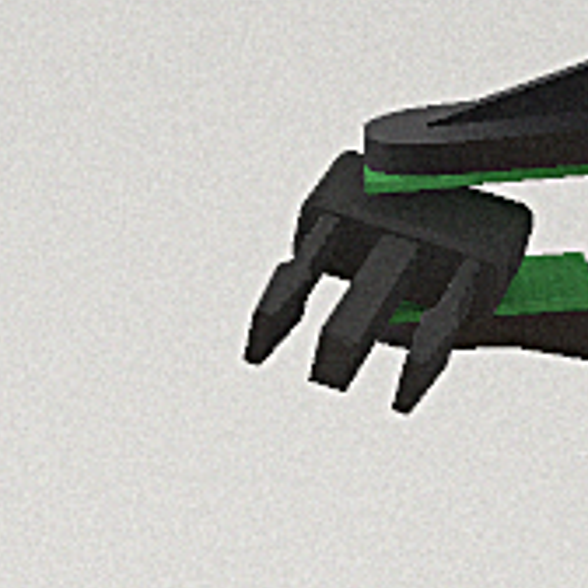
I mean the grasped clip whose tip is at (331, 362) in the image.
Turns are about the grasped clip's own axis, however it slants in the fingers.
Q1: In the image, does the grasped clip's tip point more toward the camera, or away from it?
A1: Toward
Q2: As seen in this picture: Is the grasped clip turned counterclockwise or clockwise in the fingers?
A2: Clockwise
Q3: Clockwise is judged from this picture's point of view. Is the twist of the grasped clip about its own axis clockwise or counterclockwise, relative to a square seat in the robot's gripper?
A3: Clockwise
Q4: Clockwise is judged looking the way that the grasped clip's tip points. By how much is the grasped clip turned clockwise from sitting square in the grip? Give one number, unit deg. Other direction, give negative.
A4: -17.9
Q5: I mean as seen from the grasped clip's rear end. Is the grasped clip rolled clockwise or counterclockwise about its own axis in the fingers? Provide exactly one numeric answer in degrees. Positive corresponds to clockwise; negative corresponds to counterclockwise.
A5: -17.9
